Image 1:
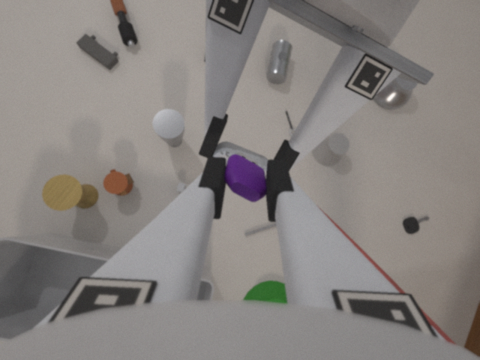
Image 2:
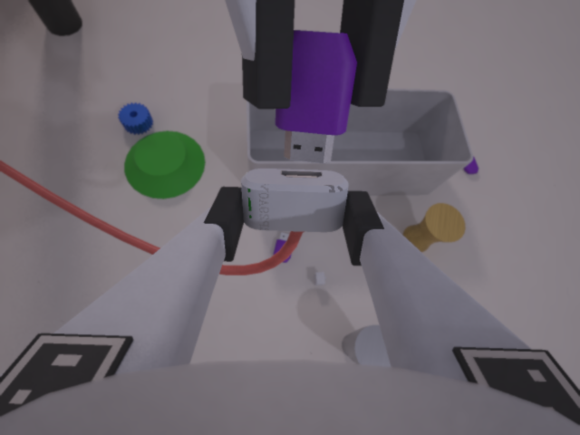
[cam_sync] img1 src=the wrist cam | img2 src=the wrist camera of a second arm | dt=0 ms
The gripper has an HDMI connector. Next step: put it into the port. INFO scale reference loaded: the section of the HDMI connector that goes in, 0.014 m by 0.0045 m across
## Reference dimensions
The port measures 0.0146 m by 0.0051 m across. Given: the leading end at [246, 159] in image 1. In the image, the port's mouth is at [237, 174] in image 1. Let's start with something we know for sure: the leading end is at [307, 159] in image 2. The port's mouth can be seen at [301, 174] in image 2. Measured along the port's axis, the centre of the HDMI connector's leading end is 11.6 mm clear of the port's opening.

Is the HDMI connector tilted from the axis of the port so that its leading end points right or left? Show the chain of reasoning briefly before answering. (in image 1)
Leading end at [246, 159]
30 mm back along its center line: [245, 189]
If it were straight, that would be at [248, 189]
The difference has a component of 2.6 px left
At about 2.38 px/mm, that's 2.6 / 2.38 = 1.1 mm
Its tail end leans asin(1.1 / 30) = 2° that way, so its leading end points right
Final answer: Right
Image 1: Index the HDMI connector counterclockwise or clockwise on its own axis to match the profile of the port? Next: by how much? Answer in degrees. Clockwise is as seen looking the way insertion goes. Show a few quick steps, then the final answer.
Across its leading end, its midline runs from [235, 153] to [257, 166]
Matched to the port, that would run from [234, 154] to [258, 164]
So it's rolled about 7° clockwise
Final answer: Counterclockwise, 7 degrees
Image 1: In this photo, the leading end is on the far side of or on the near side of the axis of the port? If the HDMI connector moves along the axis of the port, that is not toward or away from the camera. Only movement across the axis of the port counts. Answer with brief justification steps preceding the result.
Image 1: leading end at [246, 159], port at [237, 174]
Image 2: leading end at [307, 159], port at [301, 174]
Let g be the gap along the axis, d the offset away from image 1's camera, and s the offset to the right in image 1
s ≈ 5.4 mm
In image 1 it looks -7.6 mm out along the axis: 0.46 g + 0.89 d - 0.04 s = -7.6
In image 2 it looks 4.5 mm out along the axis: 0.92 g + 0.36 d - 0.18 s = 4.5
Solving: g = 11.5 mm, d = -14.3 mm
Final answer: Near side
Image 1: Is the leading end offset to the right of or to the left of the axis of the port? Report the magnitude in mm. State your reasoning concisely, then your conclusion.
Leading end at [246, 159], port at [237, 174]
Gap along the axis ≈ 11.6 mm
Pushed straight in, it lands at [246, 151]
Its miss has a component of 9.3 px right
Scale that way ≈ 1.72 px/mm
Offset = 9.3 / 1.72 = 5.4 mm
Final answer: Right, 5.4 mm
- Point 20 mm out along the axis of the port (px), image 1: [236, 191]
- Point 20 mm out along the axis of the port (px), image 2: [304, 118]
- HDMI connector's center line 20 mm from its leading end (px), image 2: [314, 87]
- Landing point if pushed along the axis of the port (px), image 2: [305, 194]
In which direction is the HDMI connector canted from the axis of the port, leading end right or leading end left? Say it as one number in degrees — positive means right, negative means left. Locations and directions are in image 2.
-2
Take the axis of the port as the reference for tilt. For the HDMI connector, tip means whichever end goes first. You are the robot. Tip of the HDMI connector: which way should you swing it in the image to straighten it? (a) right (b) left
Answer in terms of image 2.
a
